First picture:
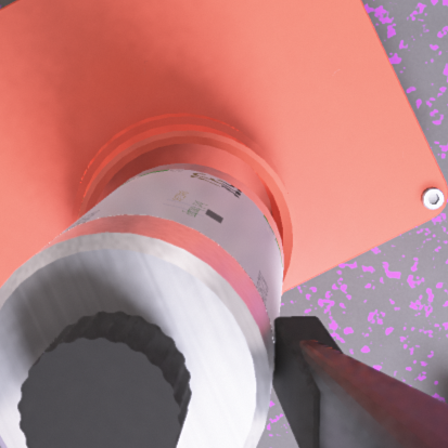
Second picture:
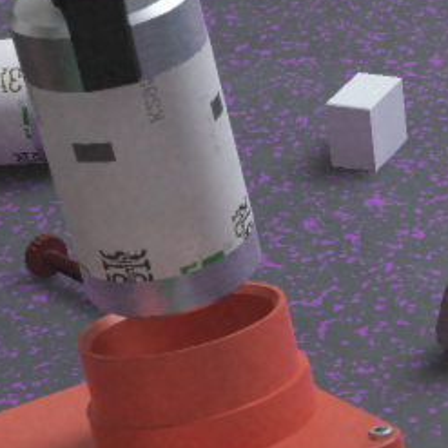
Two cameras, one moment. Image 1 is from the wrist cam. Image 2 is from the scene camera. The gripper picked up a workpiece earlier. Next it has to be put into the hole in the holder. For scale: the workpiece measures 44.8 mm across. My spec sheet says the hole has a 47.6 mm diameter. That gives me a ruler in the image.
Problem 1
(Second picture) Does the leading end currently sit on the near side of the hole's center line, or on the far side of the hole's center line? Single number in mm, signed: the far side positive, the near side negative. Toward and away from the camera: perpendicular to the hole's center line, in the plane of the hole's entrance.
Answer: -1.2
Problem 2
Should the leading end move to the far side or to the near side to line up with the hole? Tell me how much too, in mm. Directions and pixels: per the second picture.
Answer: Far side, 1.2 mm
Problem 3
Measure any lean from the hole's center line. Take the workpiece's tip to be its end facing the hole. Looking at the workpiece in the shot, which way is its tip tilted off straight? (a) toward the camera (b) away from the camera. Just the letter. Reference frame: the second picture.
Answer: b
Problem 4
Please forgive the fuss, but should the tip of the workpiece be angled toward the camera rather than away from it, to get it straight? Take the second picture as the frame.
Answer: Yes
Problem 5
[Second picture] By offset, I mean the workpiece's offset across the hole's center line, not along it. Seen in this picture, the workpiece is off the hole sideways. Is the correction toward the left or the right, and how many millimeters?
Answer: Toward the left, 1.3 mm
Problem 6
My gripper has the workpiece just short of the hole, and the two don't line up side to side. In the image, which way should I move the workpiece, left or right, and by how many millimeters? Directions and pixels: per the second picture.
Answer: Left, 1.3 mm
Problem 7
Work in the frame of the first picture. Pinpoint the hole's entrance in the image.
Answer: (186, 241)
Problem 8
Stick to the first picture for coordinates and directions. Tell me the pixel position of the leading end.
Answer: (185, 258)
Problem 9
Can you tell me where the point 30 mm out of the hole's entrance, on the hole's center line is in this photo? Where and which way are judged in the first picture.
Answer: (195, 271)
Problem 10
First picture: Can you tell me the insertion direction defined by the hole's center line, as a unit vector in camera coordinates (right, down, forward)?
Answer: [-0.01, -0.16, 0.99]
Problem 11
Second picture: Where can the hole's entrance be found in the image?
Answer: (181, 319)
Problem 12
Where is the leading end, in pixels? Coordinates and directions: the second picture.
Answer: (176, 277)
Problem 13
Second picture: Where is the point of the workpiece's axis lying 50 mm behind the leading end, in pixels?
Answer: (128, 100)
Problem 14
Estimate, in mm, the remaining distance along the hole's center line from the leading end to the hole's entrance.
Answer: 11.3 mm
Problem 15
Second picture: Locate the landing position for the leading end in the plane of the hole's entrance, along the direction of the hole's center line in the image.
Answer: (186, 319)
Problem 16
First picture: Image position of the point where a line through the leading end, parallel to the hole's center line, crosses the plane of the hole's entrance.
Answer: (182, 247)
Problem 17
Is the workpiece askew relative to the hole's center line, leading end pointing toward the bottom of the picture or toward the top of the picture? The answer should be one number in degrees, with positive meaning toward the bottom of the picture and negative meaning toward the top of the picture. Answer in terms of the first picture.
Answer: -1
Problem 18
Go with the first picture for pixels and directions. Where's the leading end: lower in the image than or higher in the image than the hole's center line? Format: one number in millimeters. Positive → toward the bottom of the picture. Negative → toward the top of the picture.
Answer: 1.5
